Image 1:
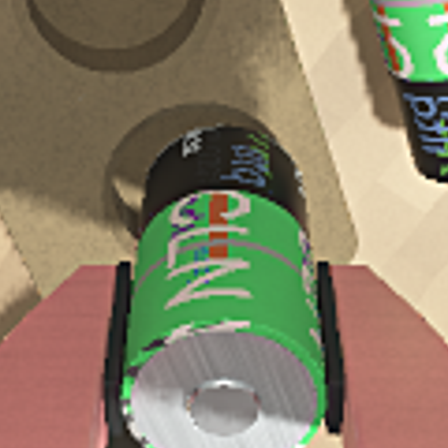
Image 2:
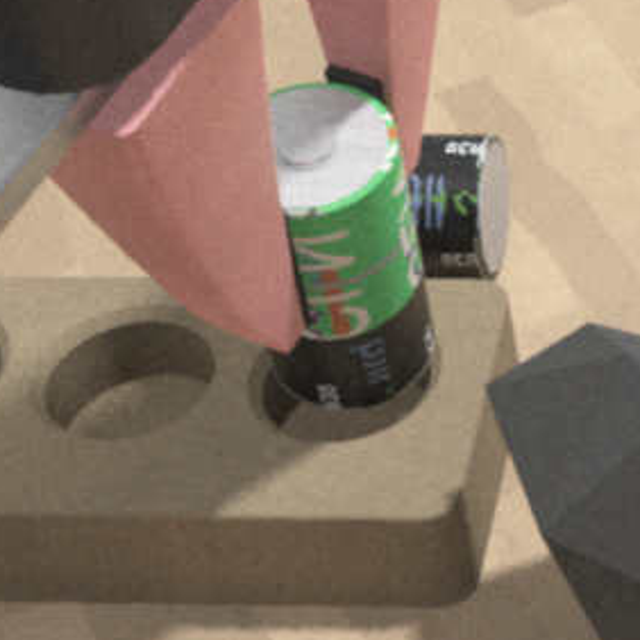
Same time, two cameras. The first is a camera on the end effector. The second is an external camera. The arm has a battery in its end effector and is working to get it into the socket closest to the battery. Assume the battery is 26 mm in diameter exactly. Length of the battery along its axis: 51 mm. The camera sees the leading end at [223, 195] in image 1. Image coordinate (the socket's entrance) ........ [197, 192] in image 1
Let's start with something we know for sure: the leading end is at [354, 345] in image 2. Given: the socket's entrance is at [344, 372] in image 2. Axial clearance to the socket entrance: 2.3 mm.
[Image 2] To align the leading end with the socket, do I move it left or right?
left
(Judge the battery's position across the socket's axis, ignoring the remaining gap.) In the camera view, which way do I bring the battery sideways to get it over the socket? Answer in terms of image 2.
To the left
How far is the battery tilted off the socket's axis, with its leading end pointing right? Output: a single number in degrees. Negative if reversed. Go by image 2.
0
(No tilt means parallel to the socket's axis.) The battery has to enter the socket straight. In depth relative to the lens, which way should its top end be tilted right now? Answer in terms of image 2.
Away from the lens
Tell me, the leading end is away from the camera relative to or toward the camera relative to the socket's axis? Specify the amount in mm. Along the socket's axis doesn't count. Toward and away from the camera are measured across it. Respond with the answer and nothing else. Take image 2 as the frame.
away, 3.2 mm
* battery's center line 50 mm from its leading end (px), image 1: [223, 403]
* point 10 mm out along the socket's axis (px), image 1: [205, 219]
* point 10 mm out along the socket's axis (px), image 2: [334, 327]
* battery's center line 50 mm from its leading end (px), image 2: [307, 146]
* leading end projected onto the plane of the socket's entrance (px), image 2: [356, 355]
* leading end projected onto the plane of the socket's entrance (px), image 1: [222, 190]
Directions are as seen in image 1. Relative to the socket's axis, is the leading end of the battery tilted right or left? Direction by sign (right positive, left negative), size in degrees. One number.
9
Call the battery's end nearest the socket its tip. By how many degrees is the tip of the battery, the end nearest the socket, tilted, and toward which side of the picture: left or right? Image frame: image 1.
9° to the right
